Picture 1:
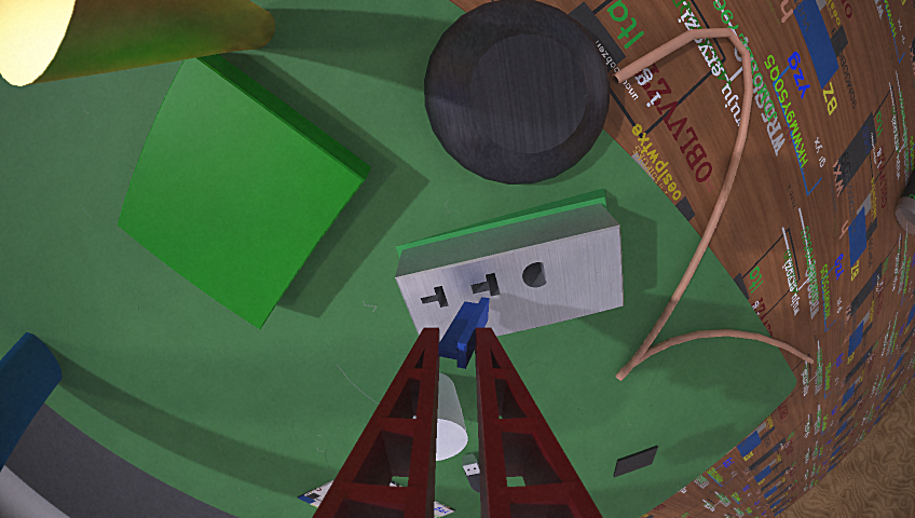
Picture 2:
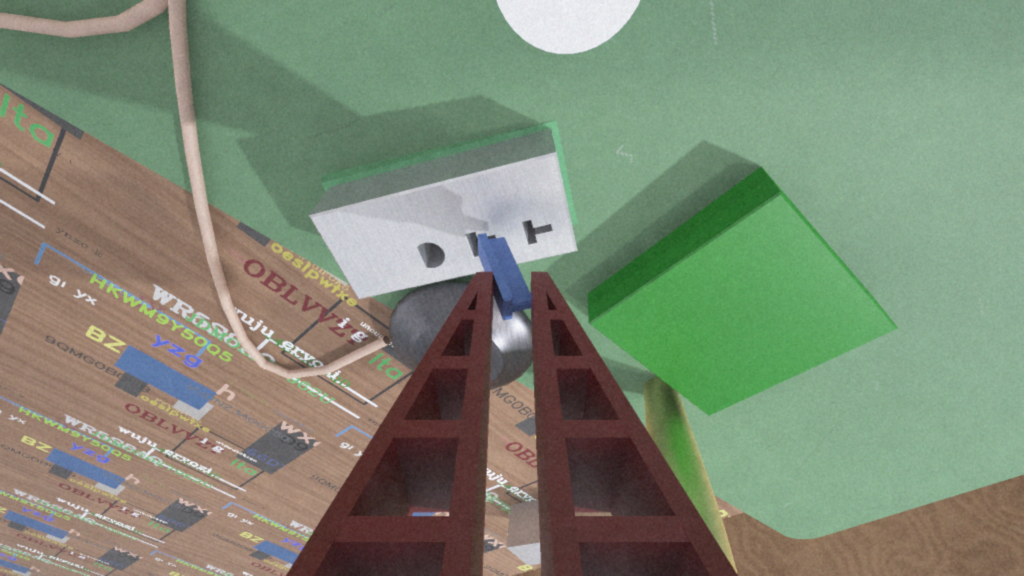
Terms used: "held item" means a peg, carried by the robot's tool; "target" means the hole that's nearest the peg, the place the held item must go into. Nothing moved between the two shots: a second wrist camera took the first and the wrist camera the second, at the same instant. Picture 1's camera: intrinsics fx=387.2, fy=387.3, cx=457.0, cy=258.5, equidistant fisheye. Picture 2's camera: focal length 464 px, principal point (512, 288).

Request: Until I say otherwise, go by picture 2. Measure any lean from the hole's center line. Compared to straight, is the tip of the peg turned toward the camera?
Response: Yes
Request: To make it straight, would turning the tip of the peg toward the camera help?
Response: No
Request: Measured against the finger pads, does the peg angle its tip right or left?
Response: Left
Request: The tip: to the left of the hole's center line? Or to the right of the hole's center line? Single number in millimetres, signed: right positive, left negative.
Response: 2
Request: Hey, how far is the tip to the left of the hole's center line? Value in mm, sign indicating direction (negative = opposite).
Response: -2
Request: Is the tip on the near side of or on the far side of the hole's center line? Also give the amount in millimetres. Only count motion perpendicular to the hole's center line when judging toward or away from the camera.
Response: 4 mm to the near side
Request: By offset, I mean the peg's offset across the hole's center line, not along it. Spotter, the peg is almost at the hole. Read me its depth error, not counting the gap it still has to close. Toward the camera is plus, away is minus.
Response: +4 mm
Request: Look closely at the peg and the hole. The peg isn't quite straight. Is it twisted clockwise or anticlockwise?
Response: clockwise
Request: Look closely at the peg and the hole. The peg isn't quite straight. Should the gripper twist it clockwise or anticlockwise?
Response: anticlockwise
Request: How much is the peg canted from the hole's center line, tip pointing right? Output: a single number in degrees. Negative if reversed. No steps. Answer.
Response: -17
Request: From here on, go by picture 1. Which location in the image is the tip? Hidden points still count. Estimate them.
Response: (476, 306)
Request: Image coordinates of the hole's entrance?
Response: (484, 287)
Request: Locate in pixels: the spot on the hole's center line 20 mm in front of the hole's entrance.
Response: (488, 325)
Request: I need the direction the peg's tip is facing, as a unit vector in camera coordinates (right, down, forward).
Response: [0.28, -0.35, 0.89]
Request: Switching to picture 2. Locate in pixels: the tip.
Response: (490, 241)
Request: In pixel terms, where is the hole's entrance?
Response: (483, 243)
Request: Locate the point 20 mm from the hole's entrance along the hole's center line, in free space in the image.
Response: (479, 282)
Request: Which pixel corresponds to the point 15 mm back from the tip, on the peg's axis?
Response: (505, 275)
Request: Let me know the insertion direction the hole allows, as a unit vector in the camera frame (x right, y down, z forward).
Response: [0.00, -0.60, 0.80]
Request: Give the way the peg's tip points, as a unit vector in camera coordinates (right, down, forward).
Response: [-0.28, -0.67, 0.69]
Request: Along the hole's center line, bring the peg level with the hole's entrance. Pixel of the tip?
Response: (491, 232)
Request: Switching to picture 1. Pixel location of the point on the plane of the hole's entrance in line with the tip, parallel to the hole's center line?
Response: (476, 296)
